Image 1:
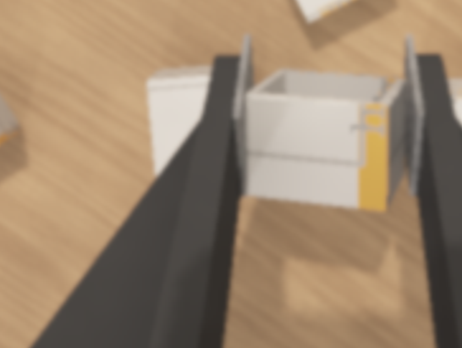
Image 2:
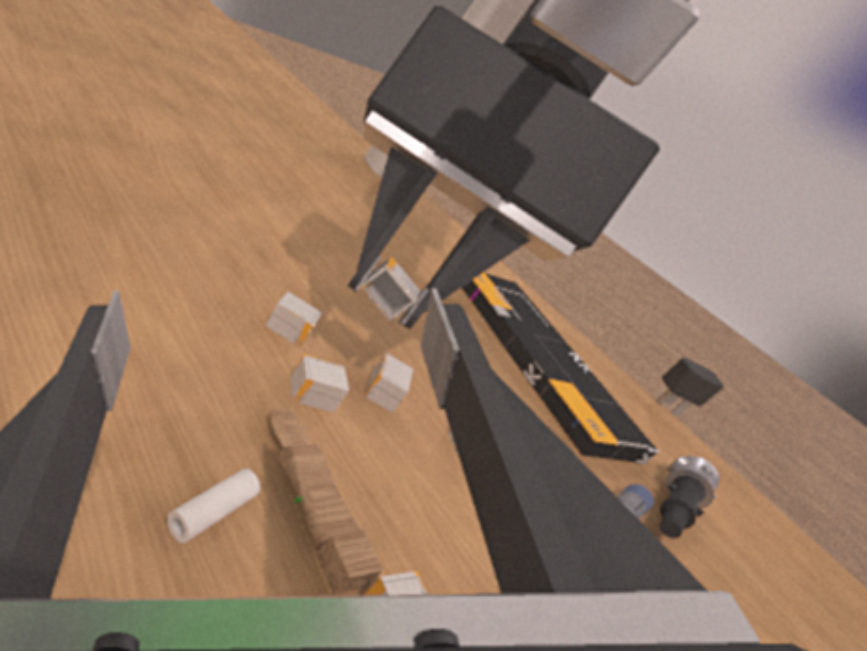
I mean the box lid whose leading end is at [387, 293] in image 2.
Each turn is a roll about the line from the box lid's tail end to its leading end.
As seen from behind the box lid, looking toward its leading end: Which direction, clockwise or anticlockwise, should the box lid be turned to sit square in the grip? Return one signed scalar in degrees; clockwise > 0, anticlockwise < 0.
16
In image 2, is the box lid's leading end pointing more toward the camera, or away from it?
Toward
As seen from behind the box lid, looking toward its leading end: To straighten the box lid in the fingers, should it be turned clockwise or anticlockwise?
Clockwise
